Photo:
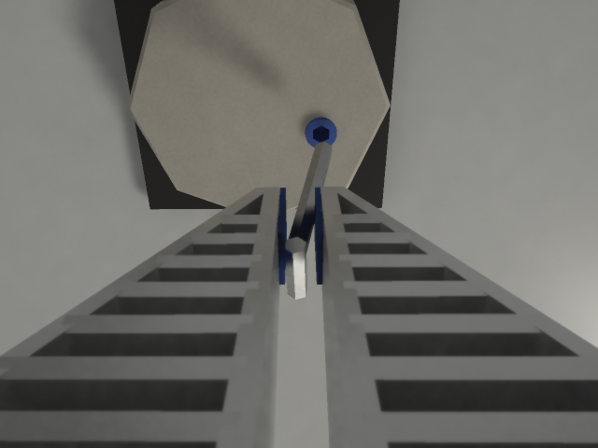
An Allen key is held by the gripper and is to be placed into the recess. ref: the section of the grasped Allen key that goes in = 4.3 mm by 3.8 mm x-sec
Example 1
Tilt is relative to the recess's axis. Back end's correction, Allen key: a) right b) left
a

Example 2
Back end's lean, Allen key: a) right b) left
b

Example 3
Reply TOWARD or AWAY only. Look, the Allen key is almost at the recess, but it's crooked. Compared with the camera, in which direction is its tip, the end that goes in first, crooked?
TOWARD

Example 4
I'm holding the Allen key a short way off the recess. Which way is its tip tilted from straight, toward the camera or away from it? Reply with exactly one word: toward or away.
toward

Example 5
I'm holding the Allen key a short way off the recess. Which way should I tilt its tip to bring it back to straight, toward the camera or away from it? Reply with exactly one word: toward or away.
away
